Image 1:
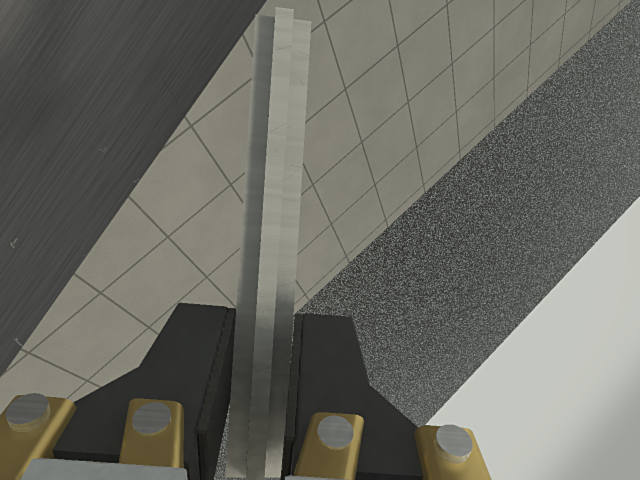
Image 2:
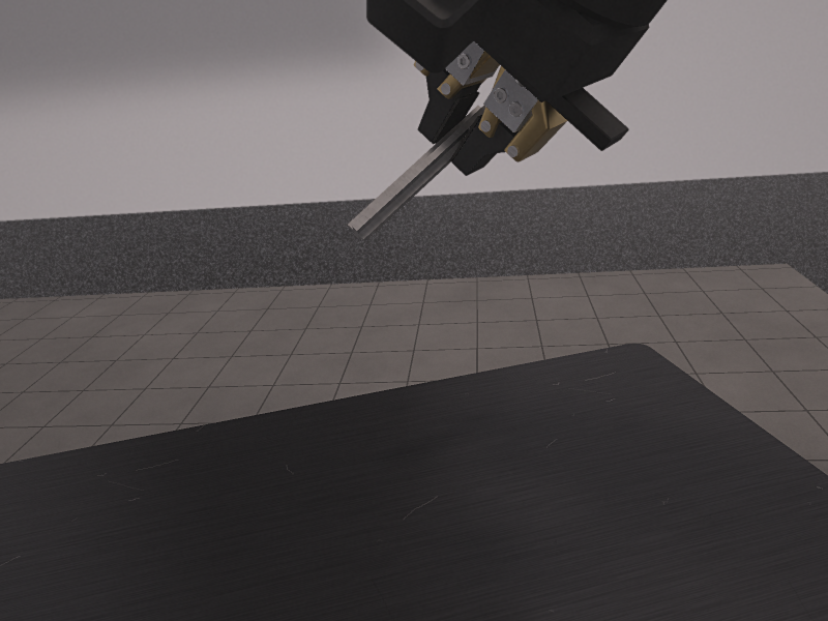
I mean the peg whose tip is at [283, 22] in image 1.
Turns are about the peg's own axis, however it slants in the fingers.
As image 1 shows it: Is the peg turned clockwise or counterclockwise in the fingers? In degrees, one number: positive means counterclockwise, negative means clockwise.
-5.1
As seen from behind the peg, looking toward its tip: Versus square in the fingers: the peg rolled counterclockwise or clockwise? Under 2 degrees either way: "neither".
clockwise
